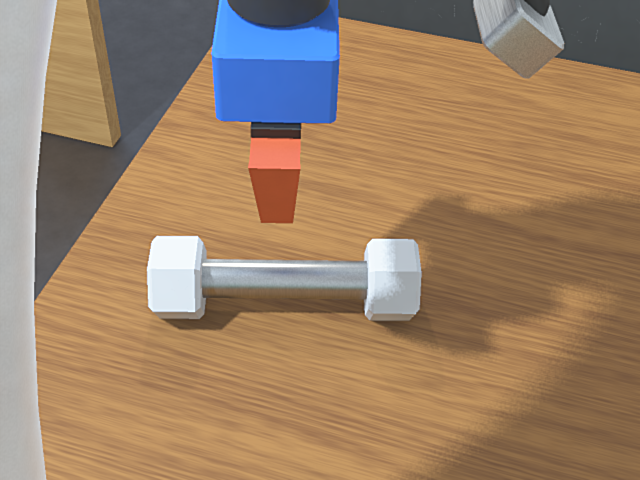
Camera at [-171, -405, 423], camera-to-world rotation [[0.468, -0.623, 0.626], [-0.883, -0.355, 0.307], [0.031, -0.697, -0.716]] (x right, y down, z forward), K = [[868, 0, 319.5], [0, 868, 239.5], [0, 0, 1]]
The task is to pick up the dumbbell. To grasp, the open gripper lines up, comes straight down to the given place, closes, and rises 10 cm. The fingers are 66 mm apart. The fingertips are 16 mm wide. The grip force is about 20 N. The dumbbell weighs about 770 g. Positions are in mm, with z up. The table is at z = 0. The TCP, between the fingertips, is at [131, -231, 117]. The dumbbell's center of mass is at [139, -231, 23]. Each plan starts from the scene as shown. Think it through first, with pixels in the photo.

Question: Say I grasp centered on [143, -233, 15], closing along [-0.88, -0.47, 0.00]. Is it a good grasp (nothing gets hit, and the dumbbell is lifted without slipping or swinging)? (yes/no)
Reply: Open fingertips: [292, 246] and [290, 326]
Their height above the table: 15 mm
Way in: clear.
The fingers overlap it by 20 mm from their tips.
Width at the pads: 23 mm
Once gripped, the pads press on it head-on.
Weight: about 770 g
Center of mass: [285, 279], 4 mm horizontally from the middle of where it's gripped
The pads can hold that.
Answer: yes

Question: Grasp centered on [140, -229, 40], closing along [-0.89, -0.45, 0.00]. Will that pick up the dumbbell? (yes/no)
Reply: Open fingertips: [280, 299] and [285, 219]
Their height above the table: 40 mm
Way in: clear.
Between the pads: nothing. They close 5 mm short of it.
Answer: no

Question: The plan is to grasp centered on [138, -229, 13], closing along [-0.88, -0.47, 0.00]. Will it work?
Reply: Open fingertips: [284, 251] and [281, 331]
Their height above the table: 13 mm
Way in: clear.
The fingers overlap it by 22 mm from their tips.
Width at the pads: 23 mm
Once gripped, the pads press on it head-on.
Weight: about 770 g
Center of mass: [285, 279], 2 mm horizontally from the middle of where it's gripped
The pads can hold that.
Answer: Yes

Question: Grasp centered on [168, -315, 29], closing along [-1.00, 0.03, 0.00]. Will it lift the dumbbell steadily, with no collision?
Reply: Open fingertips: [406, 329] and [452, 258]
Their height above the table: 29 mm
Way in: clear.
The fingers overlap it by 14 mm from their tips.
They meet a corner or a slope.
That's too steep for friction to hold.
Answer: No

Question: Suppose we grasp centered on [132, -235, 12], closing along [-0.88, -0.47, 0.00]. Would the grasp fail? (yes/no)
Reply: Open fingertips: [287, 261] and [284, 343]
Their height above the table: 12 mm
Way in: clear.
The fingers overlap it by 23 mm from their tips.
Width at the pads: 23 mm
Once gripped, the pads press on it head-on.
Weight: about 770 g
Center of mass: [285, 279], 1 mm horizontally from the middle of where it's gripped
The pads can hold that.
Answer: no
